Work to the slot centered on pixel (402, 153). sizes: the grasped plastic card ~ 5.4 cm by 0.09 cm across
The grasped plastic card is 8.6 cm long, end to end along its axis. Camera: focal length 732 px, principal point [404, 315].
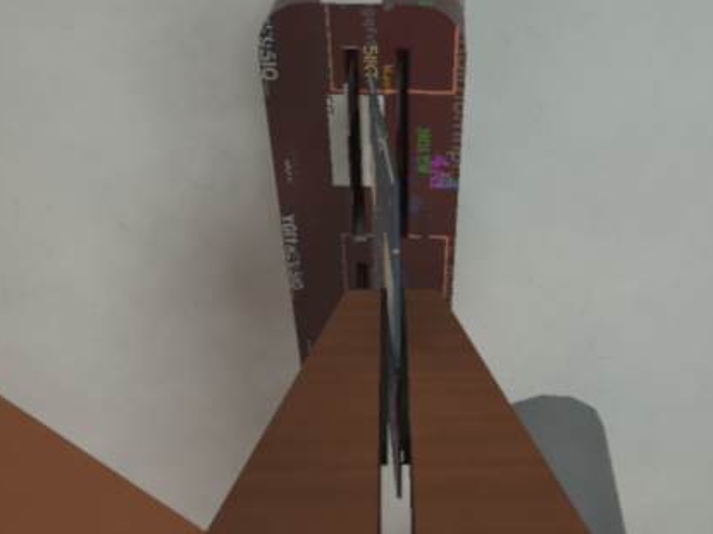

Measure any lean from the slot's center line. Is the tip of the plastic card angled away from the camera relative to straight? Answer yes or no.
yes
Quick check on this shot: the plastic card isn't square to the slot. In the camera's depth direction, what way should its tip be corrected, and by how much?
Toward the camera, 15°
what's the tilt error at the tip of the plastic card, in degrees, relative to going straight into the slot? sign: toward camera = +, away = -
-15°
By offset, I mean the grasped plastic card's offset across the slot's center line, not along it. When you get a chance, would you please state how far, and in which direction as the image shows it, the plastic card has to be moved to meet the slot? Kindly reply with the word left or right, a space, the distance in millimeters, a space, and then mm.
right 6.9 mm
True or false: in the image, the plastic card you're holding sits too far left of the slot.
True
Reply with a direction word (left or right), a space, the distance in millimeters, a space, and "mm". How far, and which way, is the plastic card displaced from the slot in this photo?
left 6.9 mm
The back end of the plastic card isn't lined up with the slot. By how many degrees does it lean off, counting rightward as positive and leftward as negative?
+5°
